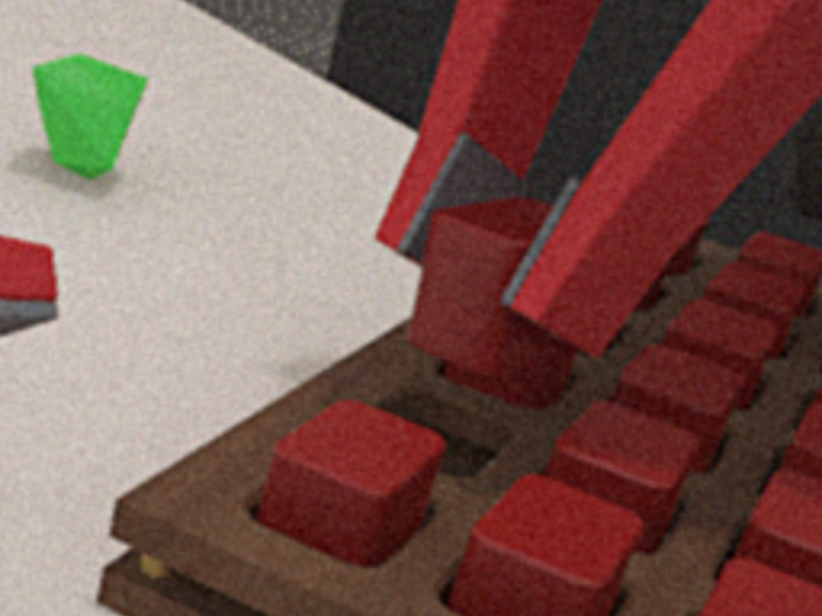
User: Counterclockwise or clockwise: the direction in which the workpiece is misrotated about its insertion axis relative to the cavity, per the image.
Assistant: clockwise
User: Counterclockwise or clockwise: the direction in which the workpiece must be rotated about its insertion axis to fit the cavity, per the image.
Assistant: counterclockwise
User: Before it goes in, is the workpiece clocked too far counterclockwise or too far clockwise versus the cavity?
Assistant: clockwise
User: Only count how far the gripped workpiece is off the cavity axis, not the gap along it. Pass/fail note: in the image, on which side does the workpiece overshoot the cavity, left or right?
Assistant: Right
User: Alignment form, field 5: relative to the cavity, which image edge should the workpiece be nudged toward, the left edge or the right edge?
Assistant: Left edge
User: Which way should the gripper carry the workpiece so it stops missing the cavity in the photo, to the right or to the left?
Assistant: It should carry it to the left.
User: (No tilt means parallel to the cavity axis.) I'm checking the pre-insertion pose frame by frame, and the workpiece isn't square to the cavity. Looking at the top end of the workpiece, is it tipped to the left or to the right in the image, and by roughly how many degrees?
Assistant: To the left, about 3.5°
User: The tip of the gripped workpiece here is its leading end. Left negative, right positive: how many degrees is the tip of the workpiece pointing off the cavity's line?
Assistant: 3.5°
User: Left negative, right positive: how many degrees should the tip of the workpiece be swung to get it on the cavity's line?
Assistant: -3.5°
